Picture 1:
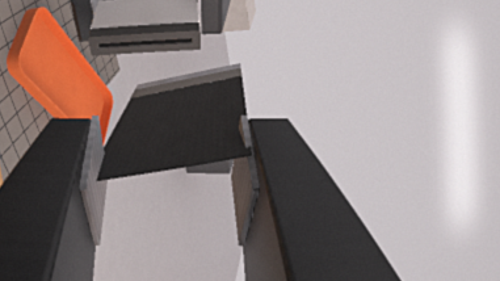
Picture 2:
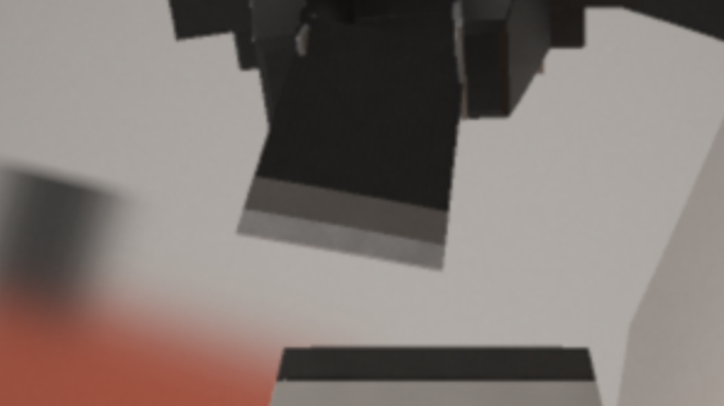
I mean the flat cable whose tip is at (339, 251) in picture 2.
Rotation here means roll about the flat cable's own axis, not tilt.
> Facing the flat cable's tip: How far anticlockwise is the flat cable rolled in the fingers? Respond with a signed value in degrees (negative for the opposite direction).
-15
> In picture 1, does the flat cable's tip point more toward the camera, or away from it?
away
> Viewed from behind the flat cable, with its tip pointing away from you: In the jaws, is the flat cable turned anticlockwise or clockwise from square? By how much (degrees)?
15° anticlockwise
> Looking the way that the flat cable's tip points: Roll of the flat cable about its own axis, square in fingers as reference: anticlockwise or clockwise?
anticlockwise
